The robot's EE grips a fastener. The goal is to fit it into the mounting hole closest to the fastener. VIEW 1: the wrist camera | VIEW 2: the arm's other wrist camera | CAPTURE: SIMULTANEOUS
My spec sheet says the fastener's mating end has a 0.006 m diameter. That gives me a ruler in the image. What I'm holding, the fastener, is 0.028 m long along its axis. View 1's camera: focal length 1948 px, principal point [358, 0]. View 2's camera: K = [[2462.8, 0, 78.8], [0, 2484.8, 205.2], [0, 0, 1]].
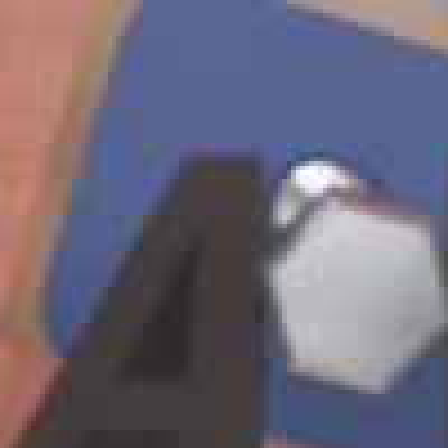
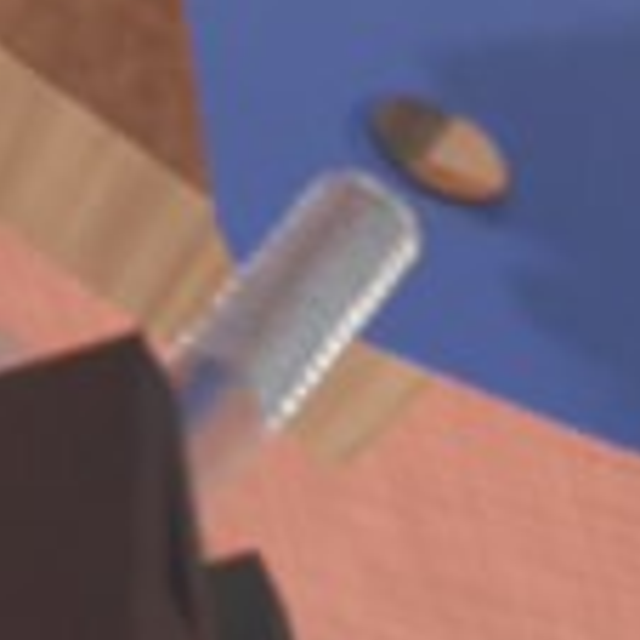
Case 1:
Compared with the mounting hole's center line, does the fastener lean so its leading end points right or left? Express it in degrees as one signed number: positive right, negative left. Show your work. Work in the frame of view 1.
Leading end at [322, 209]
20 mm back along its center line: [348, 267]
If it were straight, that would be at [316, 273]
The difference has a component of 32.2 px right
At about 18.14 px/mm, that's 32.2 / 18.14 = 1.8 mm
Its rear end leans asin(1.8 / 20) = 5° that way, so its leading end points left
Answer: -5

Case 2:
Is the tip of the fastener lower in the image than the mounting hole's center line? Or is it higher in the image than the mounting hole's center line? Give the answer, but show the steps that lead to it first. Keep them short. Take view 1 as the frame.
Leading end at [322, 209], mounting hole at [324, 217]
Gap along the axis ≈ 3.8 mm
Pushed straight in, it lands at [323, 199]
Its miss has a component of 17.6 px up in the image
Scale that way ≈ 14.7 px/mm
Offset = 17.6 / 14.7 = 1.2 mm
Answer: Higher
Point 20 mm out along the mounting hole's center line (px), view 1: [318, 280]
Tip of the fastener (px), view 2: [368, 215]
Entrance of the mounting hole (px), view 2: [427, 162]
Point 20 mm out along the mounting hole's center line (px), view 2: [214, 475]
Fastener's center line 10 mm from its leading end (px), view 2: [253, 353]
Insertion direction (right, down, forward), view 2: [0.54, -0.69, 0.49]
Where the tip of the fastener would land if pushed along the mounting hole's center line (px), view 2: [406, 160]

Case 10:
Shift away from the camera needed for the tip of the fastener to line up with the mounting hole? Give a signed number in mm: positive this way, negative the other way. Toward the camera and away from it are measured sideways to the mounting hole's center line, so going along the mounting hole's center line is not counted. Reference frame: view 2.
-0.8

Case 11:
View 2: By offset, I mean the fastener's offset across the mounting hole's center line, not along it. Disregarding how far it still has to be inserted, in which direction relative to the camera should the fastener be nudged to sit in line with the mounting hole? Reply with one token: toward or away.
toward

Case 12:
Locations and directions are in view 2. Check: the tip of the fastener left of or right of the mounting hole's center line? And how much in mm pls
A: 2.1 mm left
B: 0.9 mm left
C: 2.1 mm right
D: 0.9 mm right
B

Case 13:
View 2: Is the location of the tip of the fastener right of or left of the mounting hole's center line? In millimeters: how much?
Left, 0.9 mm
